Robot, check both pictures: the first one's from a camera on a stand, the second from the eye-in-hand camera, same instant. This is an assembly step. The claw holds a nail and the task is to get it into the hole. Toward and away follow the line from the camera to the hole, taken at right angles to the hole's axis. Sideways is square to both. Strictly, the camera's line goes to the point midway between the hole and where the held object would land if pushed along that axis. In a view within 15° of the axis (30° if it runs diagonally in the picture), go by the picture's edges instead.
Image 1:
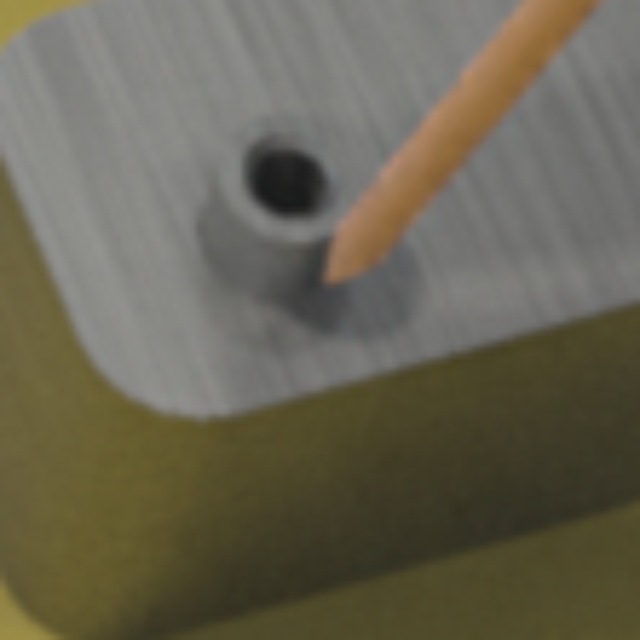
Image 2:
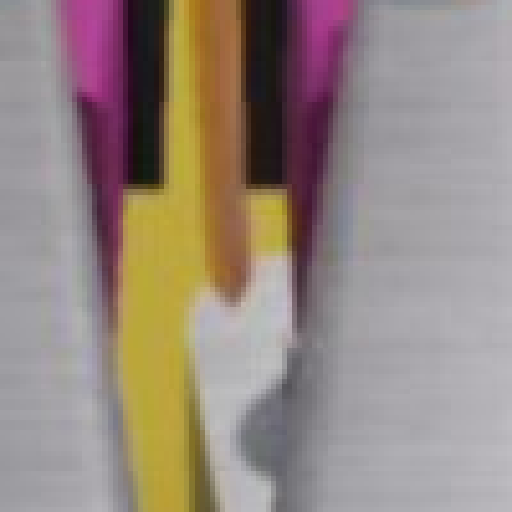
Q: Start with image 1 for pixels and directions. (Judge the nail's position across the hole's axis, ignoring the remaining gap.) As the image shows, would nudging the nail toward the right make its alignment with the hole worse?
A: Yes

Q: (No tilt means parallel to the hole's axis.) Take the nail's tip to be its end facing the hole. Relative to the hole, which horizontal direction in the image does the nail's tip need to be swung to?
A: Right

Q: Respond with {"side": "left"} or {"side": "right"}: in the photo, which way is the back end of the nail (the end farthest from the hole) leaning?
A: {"side": "right"}

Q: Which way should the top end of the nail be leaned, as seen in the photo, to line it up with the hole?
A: Left

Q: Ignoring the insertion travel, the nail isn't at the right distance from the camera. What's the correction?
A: Move it farther from the camera.

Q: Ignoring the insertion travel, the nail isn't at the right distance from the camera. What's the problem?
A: It's too close to the camera.

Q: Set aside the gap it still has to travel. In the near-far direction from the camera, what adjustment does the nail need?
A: Move it farther from the camera.
